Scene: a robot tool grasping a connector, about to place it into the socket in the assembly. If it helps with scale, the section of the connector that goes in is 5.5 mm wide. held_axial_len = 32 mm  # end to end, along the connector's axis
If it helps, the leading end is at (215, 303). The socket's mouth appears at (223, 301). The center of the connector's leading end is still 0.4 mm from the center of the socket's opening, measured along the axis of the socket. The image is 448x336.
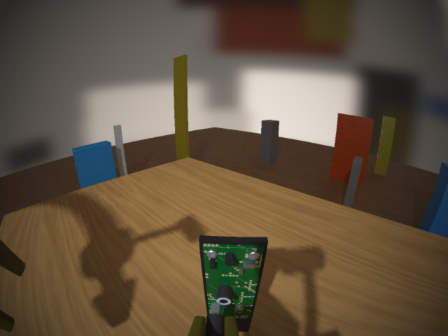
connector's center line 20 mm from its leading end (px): (215, 328)
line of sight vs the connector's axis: 65°
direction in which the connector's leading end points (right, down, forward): [0.00, -0.43, 0.90]
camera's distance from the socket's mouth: 14.6 cm
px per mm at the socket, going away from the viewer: 0.7
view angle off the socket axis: 59°
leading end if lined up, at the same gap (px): (223, 301)
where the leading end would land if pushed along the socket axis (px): (215, 303)
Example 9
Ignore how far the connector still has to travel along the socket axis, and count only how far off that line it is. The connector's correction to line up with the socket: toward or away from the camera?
Toward
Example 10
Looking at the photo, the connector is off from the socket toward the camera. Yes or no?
No
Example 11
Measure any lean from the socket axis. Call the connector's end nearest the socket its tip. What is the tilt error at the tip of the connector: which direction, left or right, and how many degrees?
Left, 4°
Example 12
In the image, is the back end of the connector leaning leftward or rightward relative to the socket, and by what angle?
Rightward, 4°
